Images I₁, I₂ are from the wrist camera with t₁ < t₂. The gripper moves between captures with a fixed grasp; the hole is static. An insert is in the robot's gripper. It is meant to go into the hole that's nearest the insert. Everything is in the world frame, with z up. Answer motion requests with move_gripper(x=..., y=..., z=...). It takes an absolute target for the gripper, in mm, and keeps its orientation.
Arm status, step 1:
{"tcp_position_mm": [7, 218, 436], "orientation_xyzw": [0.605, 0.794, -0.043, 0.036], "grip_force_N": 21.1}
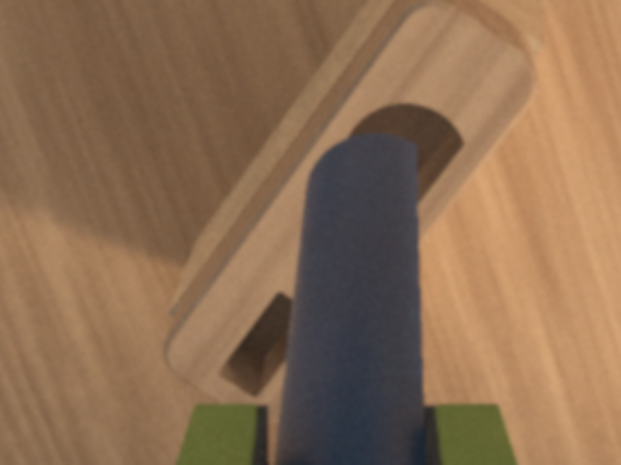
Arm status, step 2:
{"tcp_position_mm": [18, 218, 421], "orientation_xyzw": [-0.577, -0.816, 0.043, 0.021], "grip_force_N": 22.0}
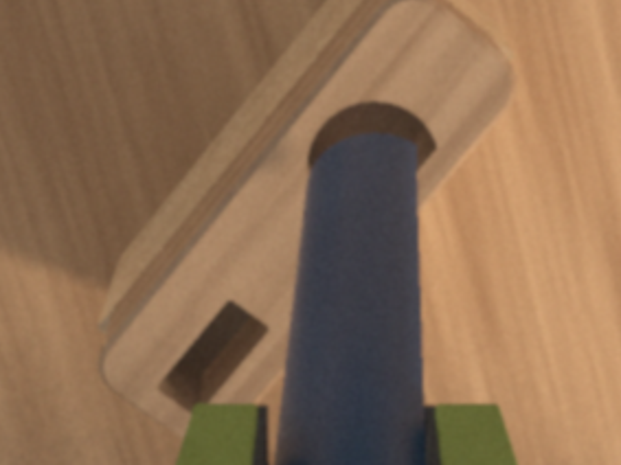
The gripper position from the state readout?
[18, 218, 421]
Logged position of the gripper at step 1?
[7, 218, 436]
